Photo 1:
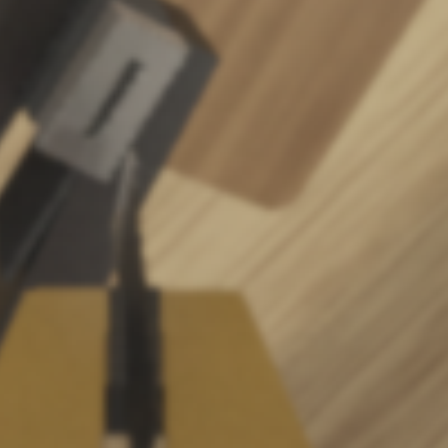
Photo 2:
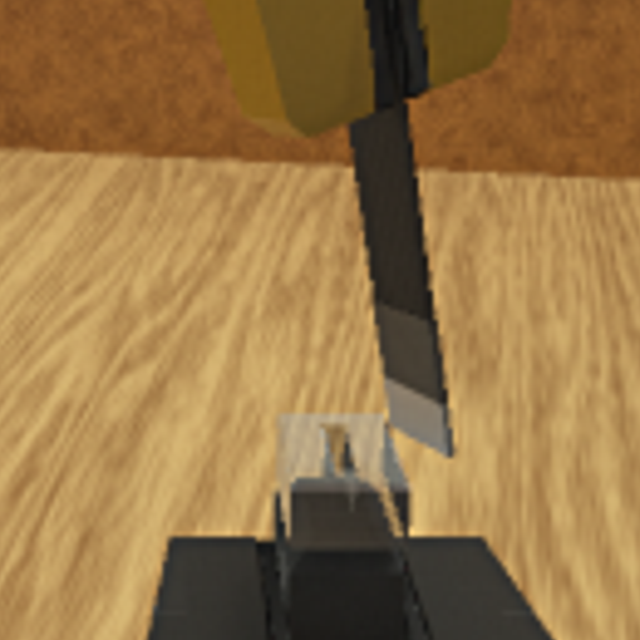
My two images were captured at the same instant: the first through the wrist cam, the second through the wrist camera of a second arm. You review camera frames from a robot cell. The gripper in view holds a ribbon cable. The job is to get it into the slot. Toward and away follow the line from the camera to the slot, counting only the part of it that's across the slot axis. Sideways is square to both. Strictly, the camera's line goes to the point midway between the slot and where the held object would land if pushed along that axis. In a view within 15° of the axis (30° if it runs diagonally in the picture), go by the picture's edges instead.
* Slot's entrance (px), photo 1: (113, 101)
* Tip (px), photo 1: (123, 188)
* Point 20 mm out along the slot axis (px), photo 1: (155, 193)
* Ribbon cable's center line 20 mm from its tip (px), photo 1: (130, 277)
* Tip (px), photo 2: (421, 440)
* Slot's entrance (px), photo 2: (340, 446)
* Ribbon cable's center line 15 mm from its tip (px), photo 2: (393, 240)
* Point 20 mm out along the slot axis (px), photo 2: (353, 185)
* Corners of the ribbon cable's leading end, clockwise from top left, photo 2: (390, 426), (397, 424), (455, 455), (448, 457)
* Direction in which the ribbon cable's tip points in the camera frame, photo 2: [0.20, 0.88, 0.43]
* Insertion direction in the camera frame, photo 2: [0.00, 0.90, 0.43]
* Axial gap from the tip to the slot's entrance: 3 mm
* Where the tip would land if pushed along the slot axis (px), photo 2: (419, 479)
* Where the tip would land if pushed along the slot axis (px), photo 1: (118, 175)

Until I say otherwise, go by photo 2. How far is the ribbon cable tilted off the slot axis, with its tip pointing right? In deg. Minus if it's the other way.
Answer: 11.1

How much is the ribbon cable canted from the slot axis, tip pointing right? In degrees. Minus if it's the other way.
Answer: 11.1

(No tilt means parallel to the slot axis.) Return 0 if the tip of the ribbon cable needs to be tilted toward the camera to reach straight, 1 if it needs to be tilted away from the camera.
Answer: 0

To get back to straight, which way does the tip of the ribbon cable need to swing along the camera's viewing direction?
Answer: Toward the camera

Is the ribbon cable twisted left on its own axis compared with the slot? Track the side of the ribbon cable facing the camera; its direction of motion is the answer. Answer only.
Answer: No

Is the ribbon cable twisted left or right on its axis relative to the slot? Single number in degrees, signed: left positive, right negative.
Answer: -20.6

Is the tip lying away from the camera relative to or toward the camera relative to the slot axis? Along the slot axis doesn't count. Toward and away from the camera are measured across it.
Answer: Toward

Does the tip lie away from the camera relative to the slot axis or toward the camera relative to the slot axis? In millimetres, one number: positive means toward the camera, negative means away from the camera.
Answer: 6

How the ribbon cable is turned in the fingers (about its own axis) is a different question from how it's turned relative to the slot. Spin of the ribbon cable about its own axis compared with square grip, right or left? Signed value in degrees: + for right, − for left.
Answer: -11.3
